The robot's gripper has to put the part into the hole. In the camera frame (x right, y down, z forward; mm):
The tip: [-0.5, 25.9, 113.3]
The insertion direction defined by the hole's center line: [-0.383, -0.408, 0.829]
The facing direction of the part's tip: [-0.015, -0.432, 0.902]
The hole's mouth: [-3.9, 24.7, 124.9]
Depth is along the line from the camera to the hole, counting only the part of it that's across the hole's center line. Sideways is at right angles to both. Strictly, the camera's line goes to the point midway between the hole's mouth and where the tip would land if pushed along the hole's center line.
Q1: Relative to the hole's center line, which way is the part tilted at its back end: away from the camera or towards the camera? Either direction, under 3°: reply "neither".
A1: towards

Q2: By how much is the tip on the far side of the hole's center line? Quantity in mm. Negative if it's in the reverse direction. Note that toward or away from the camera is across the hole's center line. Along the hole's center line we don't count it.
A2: -4

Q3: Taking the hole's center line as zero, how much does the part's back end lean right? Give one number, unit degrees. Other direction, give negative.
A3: -19
